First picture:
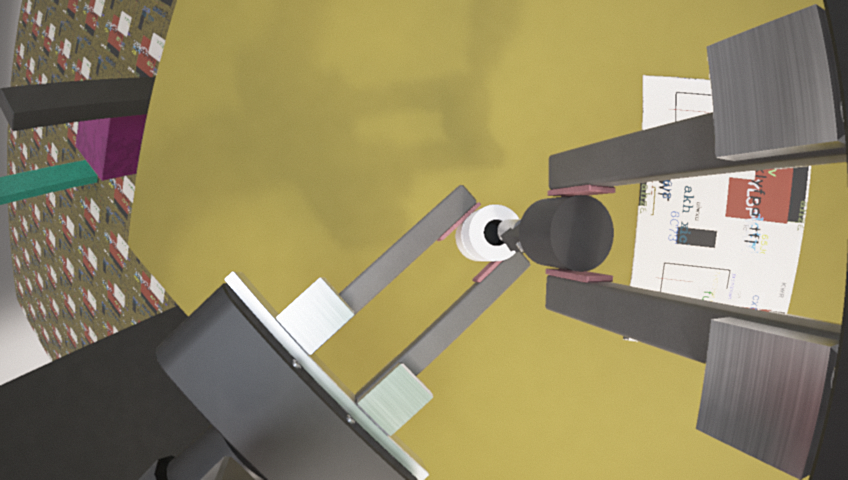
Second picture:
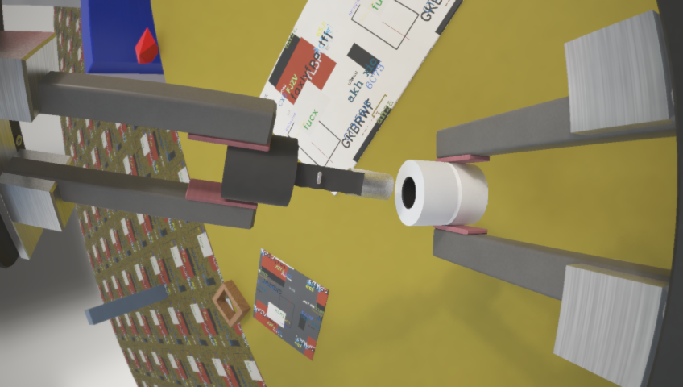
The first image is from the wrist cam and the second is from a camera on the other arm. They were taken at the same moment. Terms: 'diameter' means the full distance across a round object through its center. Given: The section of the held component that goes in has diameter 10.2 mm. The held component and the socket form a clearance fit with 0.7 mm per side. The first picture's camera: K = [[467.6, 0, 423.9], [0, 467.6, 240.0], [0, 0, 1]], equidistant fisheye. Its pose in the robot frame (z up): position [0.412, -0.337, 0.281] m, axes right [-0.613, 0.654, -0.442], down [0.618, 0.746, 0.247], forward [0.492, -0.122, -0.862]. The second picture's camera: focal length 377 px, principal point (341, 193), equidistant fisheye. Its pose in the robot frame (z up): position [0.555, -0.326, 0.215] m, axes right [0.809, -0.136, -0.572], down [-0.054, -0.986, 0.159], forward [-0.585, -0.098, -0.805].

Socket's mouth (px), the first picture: (496, 232)
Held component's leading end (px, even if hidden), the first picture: (508, 230)
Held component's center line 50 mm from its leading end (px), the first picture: (566, 232)
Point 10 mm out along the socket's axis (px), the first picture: (503, 231)
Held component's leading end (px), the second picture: (388, 187)
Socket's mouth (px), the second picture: (408, 192)
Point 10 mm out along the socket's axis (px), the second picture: (384, 192)
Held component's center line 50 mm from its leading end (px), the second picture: (255, 167)
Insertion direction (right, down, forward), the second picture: [0.96, 0.02, 0.28]
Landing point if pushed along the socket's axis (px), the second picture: (405, 188)
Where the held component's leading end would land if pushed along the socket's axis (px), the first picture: (502, 232)
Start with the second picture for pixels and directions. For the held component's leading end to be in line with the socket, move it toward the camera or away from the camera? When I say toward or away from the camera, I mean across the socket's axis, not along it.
Toward
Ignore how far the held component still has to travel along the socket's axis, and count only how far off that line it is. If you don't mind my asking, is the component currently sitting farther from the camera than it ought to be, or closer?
farther
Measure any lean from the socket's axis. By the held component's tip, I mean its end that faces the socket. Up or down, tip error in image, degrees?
Down 7°
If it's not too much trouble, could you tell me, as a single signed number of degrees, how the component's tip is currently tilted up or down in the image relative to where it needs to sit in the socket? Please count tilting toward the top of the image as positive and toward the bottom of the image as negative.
-7°
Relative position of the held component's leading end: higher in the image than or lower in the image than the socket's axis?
Higher
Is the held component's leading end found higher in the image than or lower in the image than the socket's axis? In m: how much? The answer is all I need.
Higher, 0.0017 m
